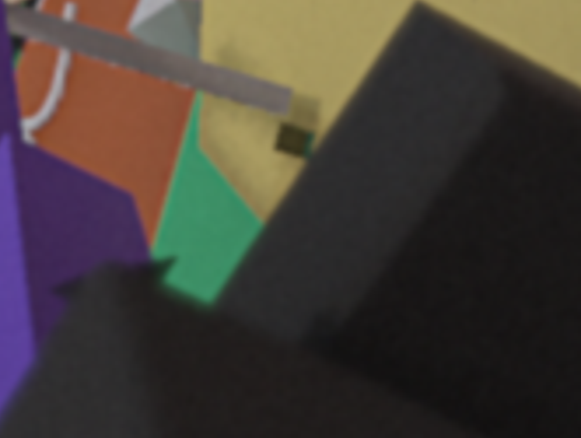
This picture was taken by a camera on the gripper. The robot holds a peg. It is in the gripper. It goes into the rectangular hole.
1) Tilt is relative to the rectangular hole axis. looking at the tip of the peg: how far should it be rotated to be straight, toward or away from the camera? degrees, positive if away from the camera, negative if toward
+21°

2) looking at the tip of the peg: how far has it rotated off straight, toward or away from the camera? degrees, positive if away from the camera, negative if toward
-21°

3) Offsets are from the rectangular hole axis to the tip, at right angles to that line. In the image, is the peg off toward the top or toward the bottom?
Top

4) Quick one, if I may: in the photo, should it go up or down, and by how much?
Down, 4.7 mm

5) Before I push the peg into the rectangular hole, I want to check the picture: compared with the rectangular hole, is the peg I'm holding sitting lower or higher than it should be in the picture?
higher
